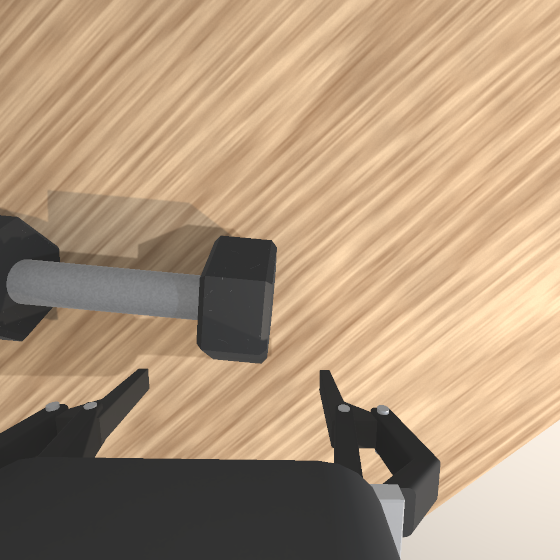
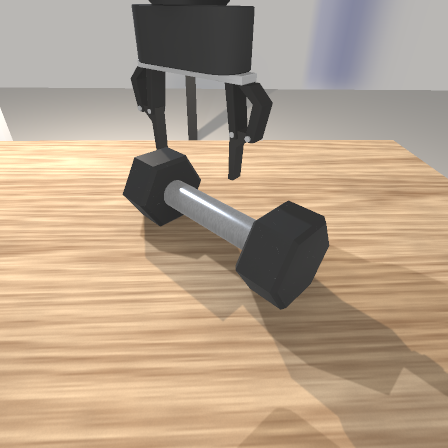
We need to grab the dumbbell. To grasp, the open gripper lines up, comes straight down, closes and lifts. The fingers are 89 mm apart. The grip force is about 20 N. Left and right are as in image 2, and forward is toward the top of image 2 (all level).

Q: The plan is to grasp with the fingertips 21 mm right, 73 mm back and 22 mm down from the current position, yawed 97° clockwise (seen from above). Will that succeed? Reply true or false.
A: true
